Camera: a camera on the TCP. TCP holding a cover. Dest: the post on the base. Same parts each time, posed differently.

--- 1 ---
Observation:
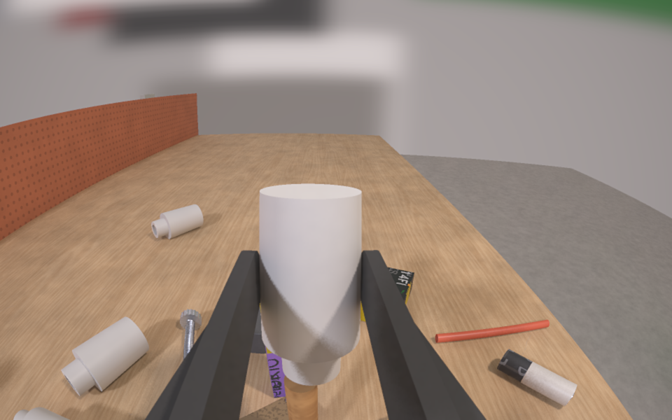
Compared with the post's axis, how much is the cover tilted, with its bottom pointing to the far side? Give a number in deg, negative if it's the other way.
-10
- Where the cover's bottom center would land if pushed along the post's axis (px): [311, 383]

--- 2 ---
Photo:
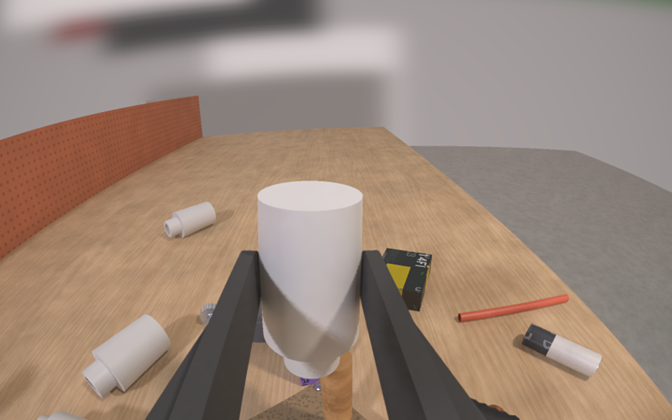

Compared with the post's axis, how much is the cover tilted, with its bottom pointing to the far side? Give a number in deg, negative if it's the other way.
-3
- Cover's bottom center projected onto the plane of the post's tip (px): [311, 360]

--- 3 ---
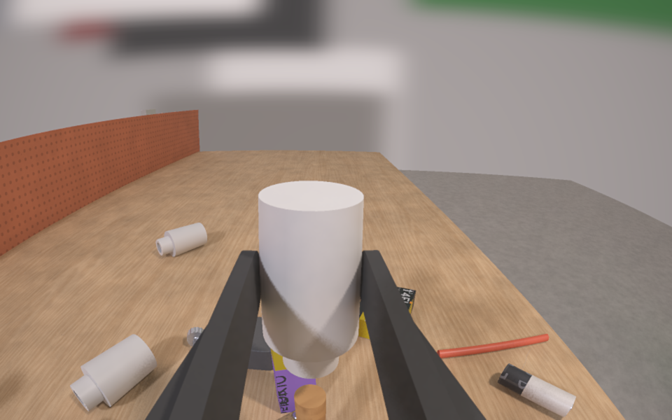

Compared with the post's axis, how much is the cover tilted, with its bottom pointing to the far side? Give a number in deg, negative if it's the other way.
0
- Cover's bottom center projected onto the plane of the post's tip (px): [311, 390]

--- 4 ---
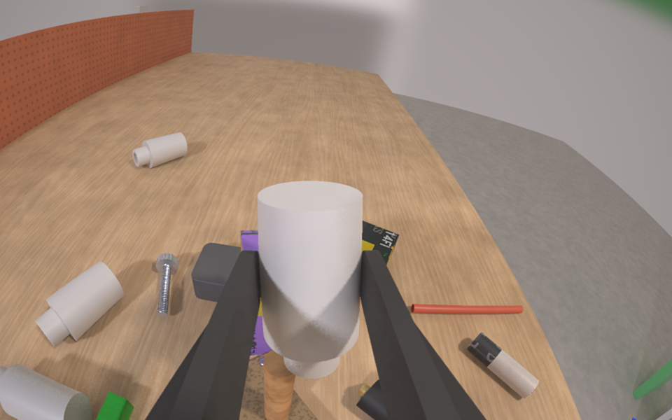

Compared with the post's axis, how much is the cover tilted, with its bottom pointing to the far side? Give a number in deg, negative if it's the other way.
-15
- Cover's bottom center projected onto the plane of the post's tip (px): [310, 363]

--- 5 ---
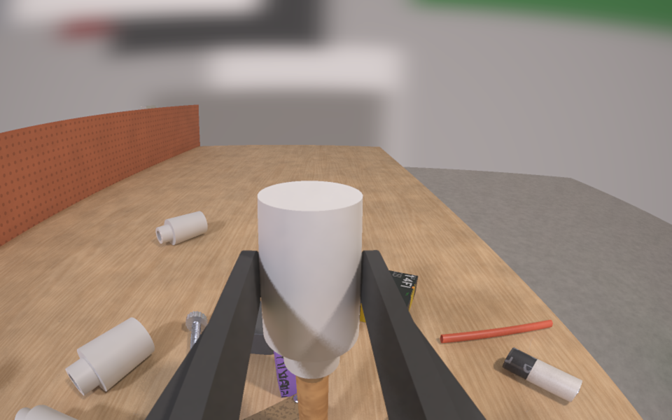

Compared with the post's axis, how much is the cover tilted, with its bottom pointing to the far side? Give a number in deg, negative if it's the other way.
0
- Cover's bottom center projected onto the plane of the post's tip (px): [312, 370]

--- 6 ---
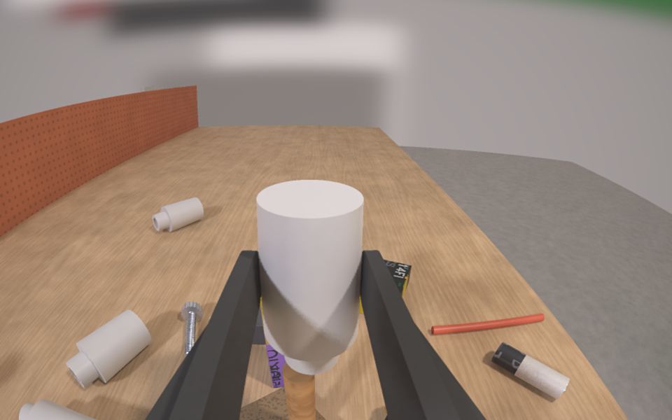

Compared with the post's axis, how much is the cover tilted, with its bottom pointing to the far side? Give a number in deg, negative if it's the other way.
0
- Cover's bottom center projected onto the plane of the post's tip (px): [312, 370]

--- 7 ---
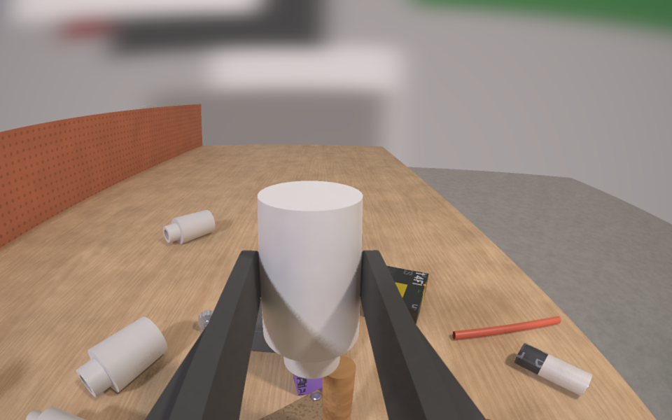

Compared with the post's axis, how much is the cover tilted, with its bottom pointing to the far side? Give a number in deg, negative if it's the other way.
0
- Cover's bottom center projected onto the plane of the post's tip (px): [312, 368]

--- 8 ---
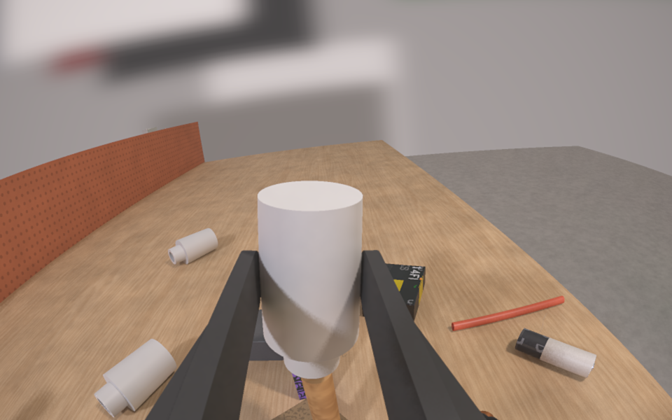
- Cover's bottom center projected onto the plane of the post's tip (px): [316, 380]
